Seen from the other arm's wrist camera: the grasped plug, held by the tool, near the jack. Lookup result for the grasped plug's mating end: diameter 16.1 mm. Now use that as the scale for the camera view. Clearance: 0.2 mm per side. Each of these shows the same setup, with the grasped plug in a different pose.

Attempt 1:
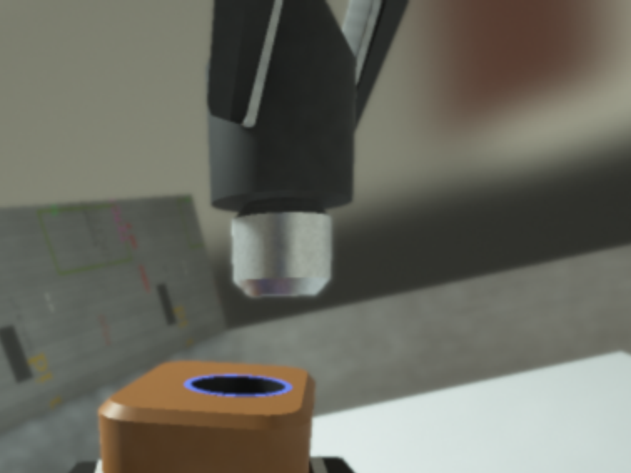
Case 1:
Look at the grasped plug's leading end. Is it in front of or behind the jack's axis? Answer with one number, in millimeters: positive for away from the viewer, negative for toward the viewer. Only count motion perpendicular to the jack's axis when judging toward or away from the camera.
2.1
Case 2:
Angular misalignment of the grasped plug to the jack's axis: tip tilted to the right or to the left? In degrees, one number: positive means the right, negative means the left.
3
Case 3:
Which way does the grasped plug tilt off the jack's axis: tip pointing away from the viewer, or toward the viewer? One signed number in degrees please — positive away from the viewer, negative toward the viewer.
-4
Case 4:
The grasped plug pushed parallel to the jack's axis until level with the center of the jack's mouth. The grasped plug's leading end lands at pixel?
(277, 384)
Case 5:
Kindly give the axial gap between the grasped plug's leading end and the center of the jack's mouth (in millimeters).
14.9 mm

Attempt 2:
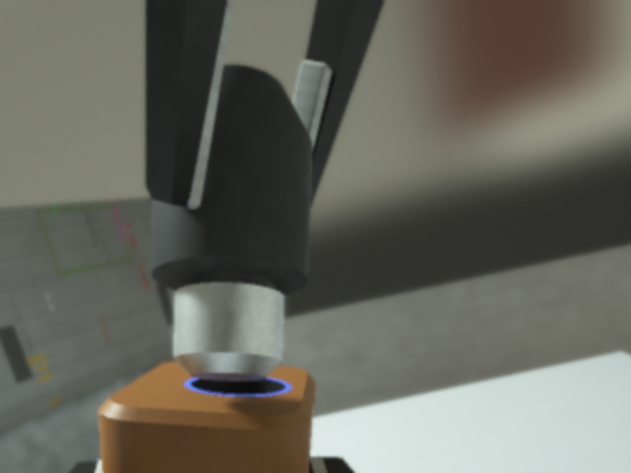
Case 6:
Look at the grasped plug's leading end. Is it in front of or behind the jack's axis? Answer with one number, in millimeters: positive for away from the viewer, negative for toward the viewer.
-14.7
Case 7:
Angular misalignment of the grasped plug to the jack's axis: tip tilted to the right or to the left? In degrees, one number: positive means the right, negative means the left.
0
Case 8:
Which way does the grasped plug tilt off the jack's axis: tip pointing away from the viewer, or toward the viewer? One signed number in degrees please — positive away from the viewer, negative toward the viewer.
-17
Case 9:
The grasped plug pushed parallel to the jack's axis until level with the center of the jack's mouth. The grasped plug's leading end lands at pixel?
(227, 404)
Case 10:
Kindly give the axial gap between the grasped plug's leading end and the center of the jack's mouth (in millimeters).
4.1 mm

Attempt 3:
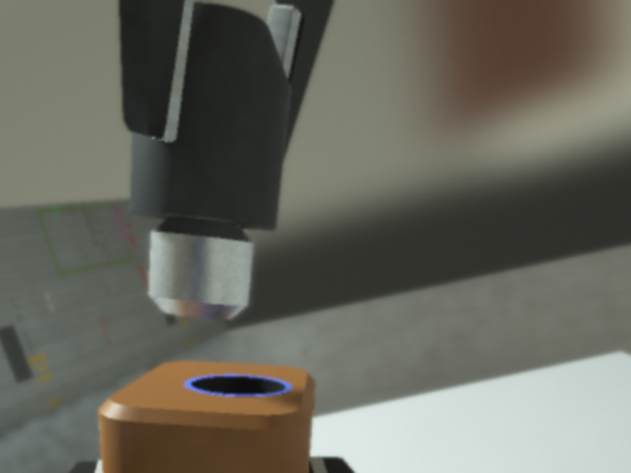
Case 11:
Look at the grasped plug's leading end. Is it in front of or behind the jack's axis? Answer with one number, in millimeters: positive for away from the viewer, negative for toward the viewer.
-1.1
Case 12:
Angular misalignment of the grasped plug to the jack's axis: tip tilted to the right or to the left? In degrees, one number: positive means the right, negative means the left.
-4
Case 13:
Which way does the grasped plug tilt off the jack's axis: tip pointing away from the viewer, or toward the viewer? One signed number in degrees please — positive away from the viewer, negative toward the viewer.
-1
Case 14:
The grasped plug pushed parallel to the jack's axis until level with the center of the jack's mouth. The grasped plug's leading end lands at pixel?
(197, 385)
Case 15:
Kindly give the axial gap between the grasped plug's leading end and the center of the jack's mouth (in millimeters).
11.7 mm

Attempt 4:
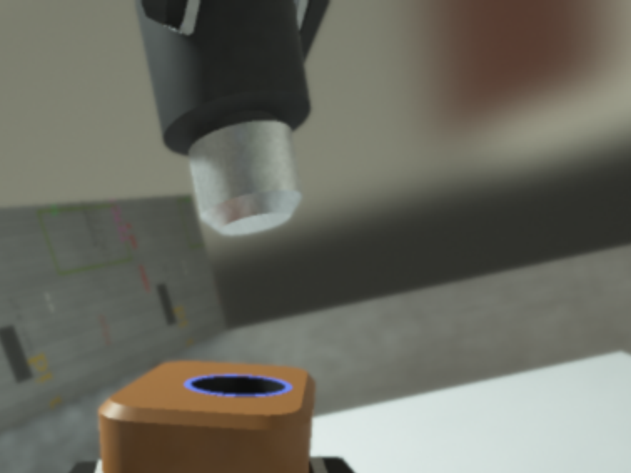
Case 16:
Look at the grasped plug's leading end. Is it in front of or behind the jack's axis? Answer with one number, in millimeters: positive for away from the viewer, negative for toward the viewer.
-1.1
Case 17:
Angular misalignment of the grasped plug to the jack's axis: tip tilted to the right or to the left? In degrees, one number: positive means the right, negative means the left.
13
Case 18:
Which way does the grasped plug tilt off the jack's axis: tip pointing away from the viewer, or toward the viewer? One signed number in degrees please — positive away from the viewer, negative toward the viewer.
-10
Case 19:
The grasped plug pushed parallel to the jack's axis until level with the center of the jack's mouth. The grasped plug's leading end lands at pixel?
(249, 386)
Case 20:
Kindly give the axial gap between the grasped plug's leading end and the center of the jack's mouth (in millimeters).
25.5 mm

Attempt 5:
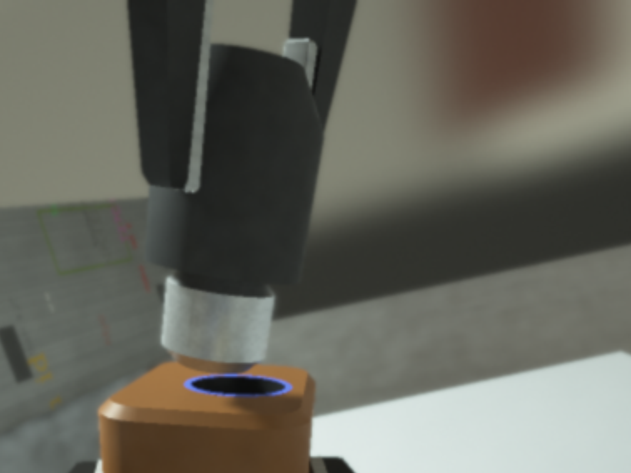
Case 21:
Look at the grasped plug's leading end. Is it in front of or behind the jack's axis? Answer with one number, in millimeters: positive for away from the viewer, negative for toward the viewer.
-9.3
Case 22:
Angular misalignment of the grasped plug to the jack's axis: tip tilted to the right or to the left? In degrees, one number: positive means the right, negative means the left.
-6
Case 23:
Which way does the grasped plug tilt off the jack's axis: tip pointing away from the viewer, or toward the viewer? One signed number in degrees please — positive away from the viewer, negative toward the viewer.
4
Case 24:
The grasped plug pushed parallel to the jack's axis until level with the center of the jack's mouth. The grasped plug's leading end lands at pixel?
(211, 395)
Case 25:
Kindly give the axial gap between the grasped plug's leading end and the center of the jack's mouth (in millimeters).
5.0 mm

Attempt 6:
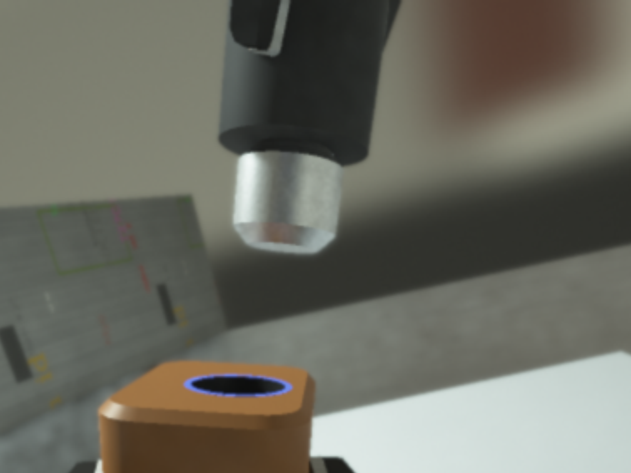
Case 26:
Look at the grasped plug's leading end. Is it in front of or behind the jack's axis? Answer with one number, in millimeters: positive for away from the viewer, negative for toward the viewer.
-1.4
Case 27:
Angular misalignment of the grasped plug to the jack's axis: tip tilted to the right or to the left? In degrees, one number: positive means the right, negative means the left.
-4
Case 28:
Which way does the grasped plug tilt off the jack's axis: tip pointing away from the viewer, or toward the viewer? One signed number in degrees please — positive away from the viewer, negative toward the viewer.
-5
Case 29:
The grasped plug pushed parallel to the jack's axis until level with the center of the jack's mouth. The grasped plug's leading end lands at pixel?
(275, 388)
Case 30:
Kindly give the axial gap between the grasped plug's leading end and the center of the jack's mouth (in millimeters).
22.2 mm

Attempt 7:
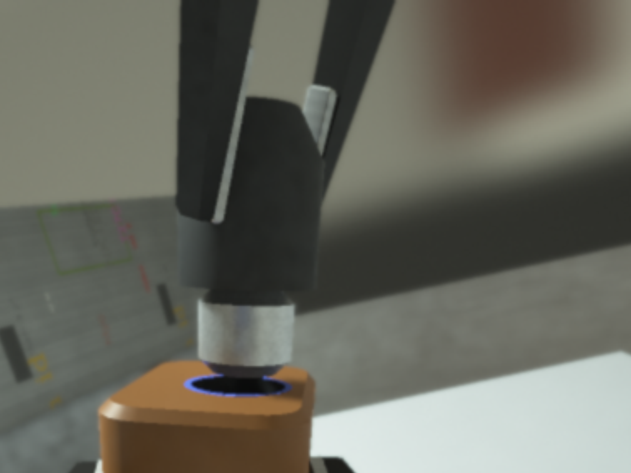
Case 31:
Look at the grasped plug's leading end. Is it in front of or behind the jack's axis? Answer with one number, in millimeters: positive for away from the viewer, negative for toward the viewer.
1.5
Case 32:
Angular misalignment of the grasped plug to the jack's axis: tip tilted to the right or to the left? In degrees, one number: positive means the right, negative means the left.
0
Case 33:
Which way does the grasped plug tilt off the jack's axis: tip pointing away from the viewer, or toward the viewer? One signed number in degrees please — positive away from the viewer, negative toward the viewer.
0
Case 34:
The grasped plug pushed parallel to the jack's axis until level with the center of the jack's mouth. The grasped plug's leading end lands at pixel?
(244, 383)
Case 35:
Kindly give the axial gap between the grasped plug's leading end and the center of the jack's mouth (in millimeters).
2.1 mm

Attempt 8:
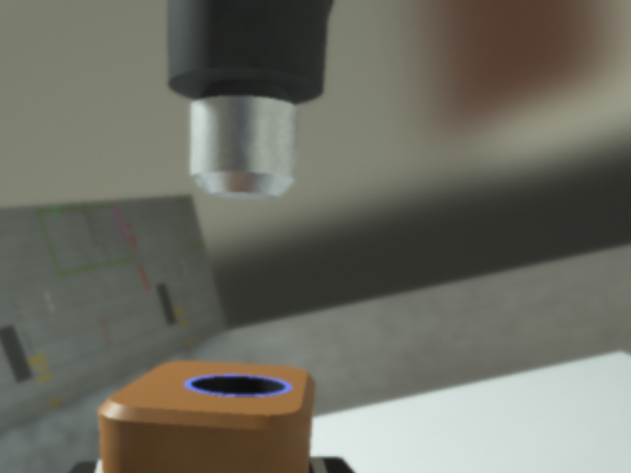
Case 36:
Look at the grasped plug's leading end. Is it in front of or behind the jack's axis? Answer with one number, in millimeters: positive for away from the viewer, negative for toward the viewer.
0.0
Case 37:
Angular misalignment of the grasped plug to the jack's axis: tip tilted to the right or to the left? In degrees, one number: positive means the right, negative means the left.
0
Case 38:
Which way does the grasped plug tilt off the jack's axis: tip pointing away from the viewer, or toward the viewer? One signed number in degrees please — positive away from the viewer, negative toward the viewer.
0
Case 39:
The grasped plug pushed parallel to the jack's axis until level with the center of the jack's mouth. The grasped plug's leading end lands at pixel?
(238, 385)
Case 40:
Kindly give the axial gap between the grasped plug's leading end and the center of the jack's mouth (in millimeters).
29.5 mm
